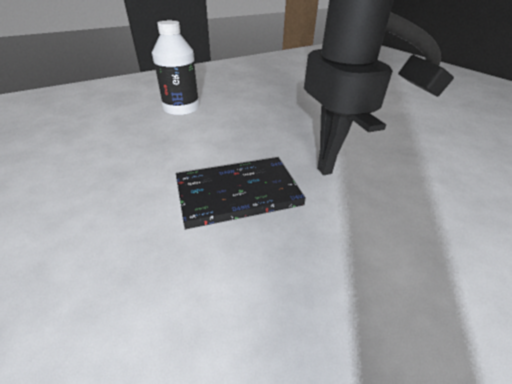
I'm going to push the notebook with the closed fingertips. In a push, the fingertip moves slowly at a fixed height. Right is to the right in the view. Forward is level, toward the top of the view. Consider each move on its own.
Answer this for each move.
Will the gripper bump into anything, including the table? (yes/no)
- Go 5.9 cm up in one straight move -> no
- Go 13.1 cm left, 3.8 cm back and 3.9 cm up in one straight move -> no
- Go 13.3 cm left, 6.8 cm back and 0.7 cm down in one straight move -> yes
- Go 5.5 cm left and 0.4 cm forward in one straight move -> yes
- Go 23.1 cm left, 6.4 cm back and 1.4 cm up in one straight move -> yes
